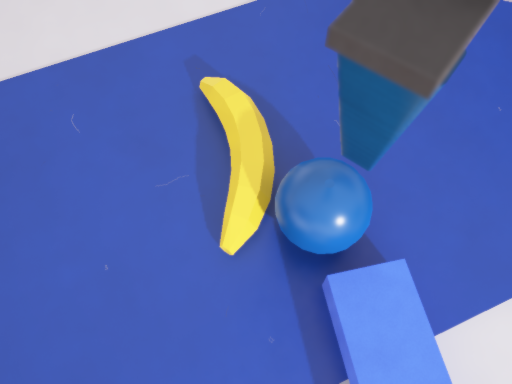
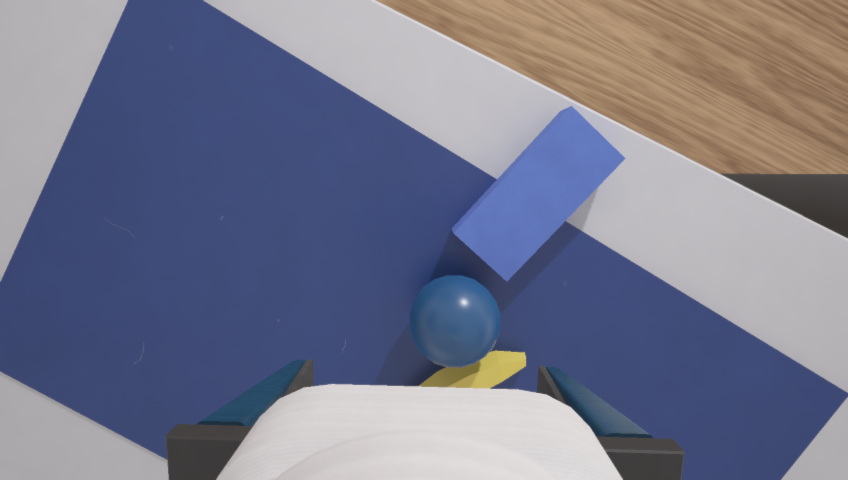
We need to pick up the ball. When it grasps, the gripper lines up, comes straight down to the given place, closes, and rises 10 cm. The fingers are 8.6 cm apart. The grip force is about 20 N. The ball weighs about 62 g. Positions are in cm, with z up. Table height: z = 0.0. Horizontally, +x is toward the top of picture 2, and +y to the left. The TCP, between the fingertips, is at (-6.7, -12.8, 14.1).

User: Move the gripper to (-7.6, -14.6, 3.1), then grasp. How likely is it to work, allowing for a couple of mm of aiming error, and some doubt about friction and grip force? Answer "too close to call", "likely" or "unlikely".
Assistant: likely

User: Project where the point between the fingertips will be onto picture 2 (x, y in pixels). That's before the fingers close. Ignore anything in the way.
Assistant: (456, 309)

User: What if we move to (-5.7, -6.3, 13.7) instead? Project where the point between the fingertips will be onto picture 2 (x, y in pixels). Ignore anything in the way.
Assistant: (261, 345)

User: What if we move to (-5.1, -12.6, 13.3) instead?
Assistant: (421, 327)
